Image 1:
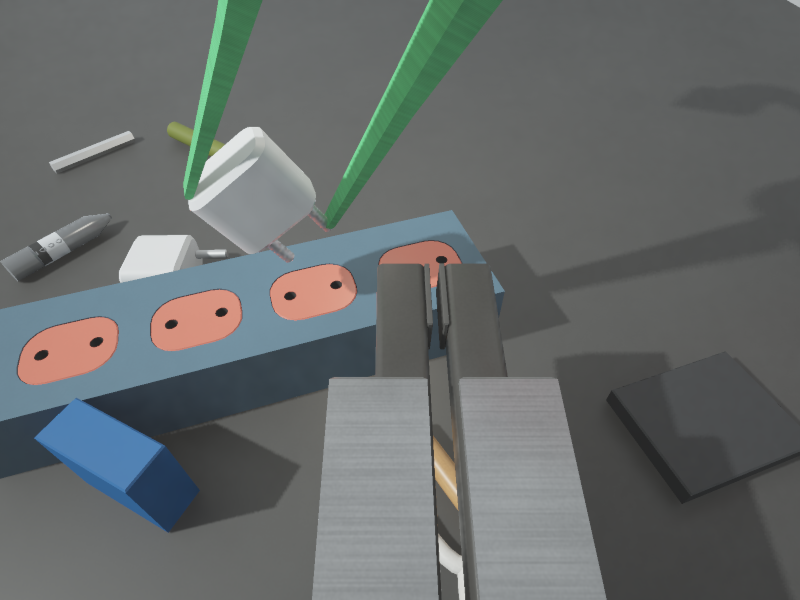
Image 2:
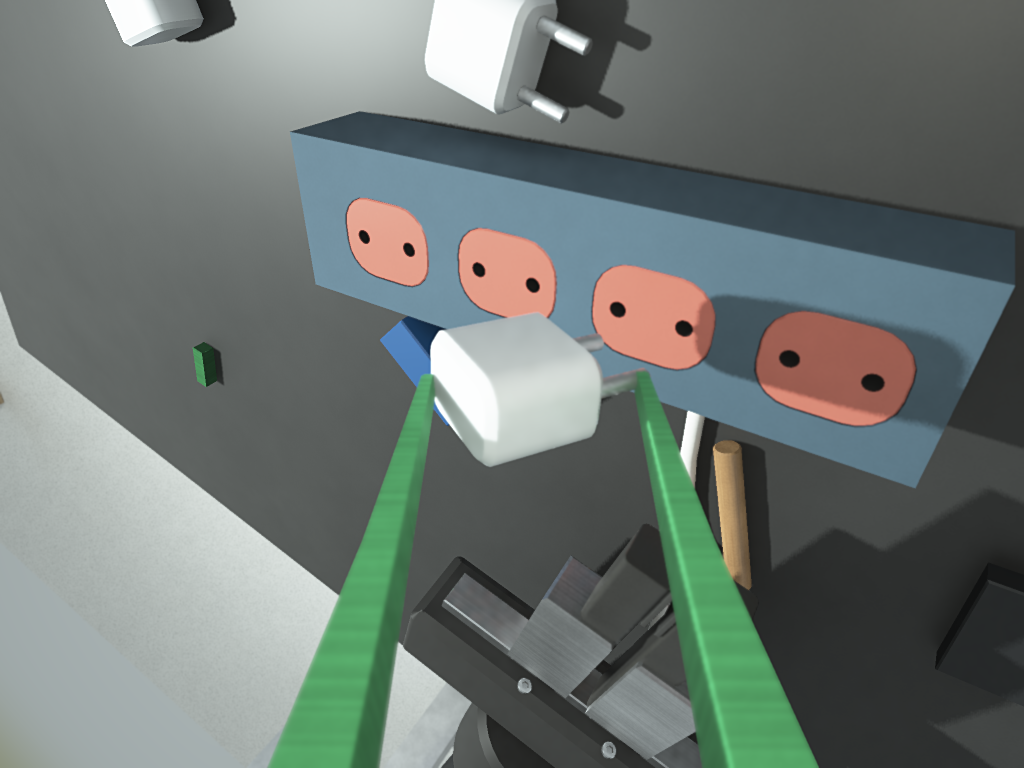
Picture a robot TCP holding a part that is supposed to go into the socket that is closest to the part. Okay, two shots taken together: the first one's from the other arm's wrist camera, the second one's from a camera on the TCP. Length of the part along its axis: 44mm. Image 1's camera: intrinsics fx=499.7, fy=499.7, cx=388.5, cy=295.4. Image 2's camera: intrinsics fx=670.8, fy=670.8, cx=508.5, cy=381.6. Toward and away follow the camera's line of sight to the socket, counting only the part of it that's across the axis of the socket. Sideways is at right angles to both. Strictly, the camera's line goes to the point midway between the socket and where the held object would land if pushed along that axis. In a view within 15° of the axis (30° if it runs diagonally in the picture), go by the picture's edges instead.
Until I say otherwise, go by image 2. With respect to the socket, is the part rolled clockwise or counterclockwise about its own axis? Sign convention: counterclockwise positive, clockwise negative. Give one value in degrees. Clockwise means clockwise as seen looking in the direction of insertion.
2
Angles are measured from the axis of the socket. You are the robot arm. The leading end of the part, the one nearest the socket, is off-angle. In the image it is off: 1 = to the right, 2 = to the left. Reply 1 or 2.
1
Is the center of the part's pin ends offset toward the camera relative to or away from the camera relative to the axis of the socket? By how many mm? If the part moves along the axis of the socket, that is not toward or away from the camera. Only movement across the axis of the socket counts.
2.0 mm toward
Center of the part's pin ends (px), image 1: [310, 243]
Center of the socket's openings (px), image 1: [313, 290]
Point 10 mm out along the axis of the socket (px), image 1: [309, 272]
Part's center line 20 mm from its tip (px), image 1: [273, 210]
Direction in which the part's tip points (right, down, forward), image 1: [0.52, 0.49, 0.70]
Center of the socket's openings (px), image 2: [650, 318]
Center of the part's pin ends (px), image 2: [622, 358]
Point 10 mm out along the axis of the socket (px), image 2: [635, 335]
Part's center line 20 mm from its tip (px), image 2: [551, 375]
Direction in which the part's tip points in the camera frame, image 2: [0.89, -0.21, 0.41]
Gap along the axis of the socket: 23.7 mm
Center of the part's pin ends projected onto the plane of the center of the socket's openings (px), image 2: [658, 317]
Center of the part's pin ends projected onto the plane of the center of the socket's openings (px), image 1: [318, 287]
